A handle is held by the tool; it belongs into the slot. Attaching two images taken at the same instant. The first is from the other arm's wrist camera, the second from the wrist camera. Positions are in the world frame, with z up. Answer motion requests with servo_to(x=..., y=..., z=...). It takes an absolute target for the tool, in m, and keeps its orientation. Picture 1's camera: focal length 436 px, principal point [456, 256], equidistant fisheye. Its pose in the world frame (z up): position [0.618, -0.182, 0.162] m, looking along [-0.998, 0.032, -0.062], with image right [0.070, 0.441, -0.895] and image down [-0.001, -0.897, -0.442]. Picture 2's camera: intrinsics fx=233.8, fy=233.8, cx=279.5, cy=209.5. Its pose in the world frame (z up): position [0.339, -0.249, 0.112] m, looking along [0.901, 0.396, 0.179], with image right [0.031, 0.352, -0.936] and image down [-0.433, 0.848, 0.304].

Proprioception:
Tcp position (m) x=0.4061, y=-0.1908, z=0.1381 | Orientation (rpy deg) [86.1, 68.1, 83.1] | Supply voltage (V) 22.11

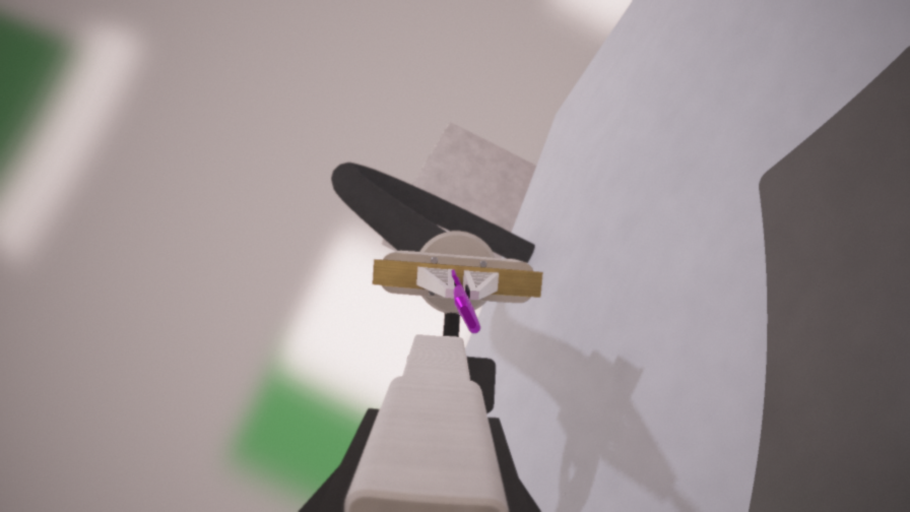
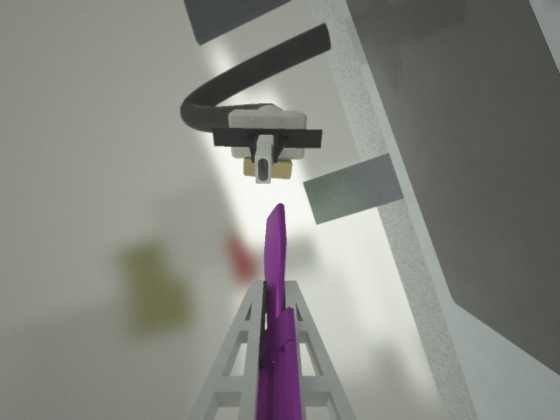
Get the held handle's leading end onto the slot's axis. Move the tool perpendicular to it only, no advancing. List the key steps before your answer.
Now at x=0.4061, y=-0.1908, z=0.1381
Move by x=-0.0008, y=-0.0102, z=0.0066
x: 0.4061 - 0.0008 = 0.4053
y: -0.1908 - 0.0102 = -0.2010
z: 0.1381 + 0.0066 = 0.1447
Answer: servo_to(x=0.4053, y=-0.2010, z=0.1447)
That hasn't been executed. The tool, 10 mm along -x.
servo_to(x=0.3961, y=-0.1908, z=0.1381)
